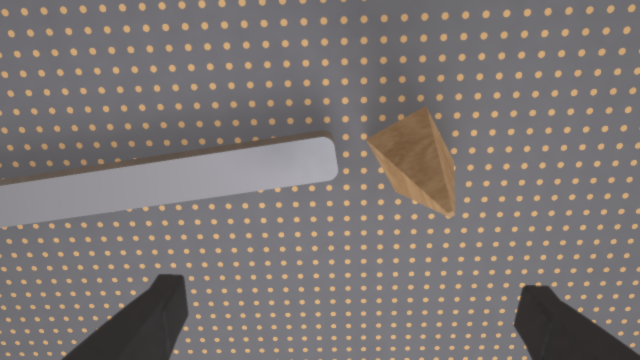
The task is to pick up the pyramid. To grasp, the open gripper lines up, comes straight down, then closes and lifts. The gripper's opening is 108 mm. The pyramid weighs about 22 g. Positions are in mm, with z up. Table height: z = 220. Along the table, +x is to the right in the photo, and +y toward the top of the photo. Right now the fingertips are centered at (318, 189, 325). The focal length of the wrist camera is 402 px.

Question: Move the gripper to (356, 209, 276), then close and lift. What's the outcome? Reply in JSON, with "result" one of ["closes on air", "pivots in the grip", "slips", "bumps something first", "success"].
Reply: {"result": "success"}

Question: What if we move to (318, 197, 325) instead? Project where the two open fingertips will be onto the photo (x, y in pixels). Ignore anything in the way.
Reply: (183, 273) and (522, 283)

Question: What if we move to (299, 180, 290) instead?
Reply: (172, 259) and (430, 266)

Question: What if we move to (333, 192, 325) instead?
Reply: (231, 288) and (564, 298)

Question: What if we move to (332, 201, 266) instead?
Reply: (257, 191) and (495, 198)

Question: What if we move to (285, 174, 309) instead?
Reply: (120, 299) and (404, 308)

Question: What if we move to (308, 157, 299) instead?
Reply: (192, 318) and (451, 326)
